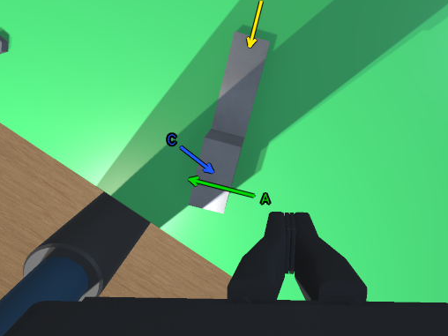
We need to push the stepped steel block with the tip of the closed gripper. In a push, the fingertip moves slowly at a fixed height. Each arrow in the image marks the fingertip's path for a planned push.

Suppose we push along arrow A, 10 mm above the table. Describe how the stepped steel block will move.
It slides, and turns clockwise by about 40° (seen from above).

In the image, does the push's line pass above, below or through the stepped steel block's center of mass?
Below it

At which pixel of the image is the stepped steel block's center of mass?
[223, 147]

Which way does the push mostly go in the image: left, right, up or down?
left

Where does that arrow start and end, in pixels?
From [253, 195] to [189, 179]
